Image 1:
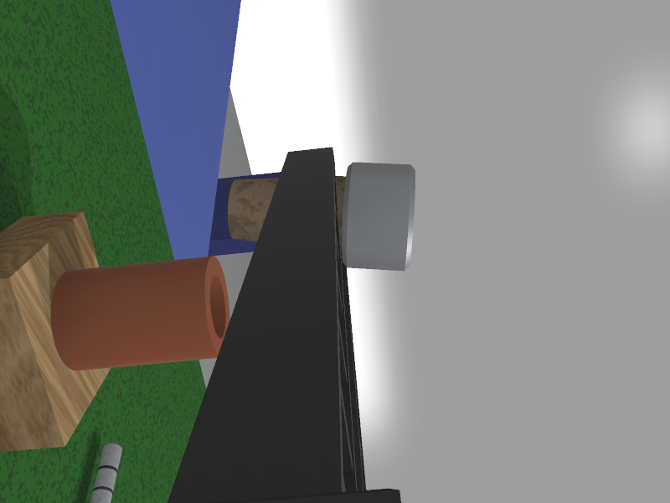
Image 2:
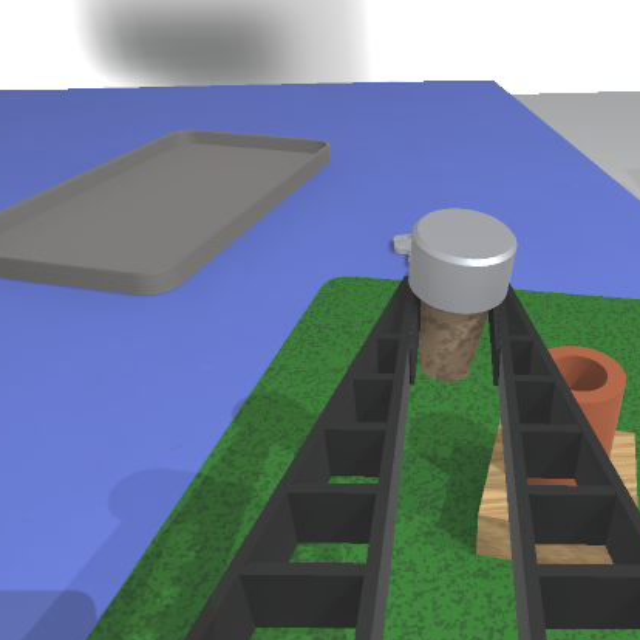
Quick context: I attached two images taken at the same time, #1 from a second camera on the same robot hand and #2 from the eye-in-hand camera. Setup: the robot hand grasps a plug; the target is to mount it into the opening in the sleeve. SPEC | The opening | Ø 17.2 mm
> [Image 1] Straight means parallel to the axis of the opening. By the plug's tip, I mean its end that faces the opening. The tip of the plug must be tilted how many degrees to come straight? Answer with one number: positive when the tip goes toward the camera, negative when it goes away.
+2°
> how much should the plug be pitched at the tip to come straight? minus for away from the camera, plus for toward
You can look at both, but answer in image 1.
+2°
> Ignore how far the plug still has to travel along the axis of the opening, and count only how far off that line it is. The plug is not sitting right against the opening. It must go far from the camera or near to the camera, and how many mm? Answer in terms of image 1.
Far from the camera, by 34.0 mm.
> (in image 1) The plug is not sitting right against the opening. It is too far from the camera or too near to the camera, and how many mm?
Too near to the camera, by 34.0 mm.
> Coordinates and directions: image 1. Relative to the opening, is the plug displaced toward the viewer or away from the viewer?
Toward the viewer
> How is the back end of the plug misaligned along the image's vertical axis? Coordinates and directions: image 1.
Tilted down
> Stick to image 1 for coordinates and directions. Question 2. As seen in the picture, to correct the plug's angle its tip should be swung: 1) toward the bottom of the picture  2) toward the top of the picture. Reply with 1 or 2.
1
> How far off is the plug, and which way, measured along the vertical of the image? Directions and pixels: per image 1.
22.9 mm toward the top
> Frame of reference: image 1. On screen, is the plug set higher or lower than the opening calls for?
higher
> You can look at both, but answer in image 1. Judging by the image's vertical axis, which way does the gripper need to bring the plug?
Down
